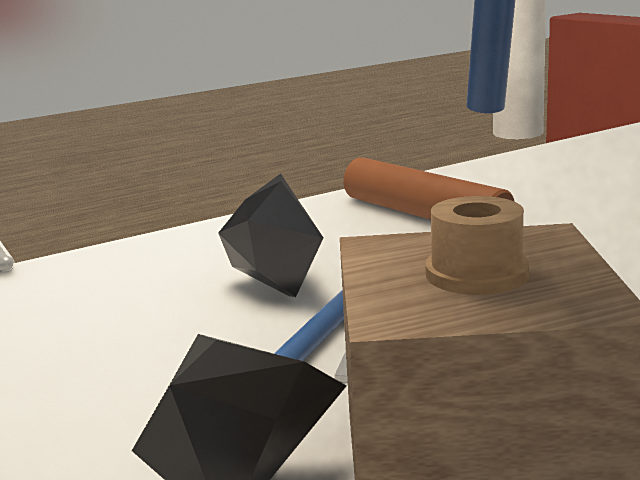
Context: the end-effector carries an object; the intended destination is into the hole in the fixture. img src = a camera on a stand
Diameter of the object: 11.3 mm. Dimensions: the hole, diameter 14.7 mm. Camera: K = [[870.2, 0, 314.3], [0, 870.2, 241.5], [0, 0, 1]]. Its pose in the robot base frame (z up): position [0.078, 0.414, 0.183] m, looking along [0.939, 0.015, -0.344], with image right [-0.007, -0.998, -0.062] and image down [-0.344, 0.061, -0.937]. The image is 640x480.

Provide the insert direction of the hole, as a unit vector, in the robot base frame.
[0.00, 0.00, -1.00]

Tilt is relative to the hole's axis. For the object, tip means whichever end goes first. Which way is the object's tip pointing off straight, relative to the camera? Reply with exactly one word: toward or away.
away

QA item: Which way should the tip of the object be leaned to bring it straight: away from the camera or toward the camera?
The tip should be leaned 10° toward the camera.

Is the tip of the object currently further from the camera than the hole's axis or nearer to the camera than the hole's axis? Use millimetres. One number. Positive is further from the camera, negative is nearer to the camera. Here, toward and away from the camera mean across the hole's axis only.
1

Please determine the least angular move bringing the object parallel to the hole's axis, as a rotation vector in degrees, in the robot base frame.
[-2, 11, 0]

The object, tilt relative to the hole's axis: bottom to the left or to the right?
Left

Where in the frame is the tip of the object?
(485, 106)

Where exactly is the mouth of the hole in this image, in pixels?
(476, 209)

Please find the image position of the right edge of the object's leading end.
(504, 106)

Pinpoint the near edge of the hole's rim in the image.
(476, 217)

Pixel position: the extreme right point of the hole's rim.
(501, 209)

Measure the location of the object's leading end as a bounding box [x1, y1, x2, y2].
[466, 99, 504, 113]

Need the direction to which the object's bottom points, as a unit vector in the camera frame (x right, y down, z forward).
[0.02, 0.86, 0.51]

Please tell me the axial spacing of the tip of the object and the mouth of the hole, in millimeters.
32 mm

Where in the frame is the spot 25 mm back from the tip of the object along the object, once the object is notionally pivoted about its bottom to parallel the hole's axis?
(485, 20)

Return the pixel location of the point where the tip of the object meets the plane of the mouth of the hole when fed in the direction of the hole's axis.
(484, 208)

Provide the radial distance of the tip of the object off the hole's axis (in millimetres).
3 mm
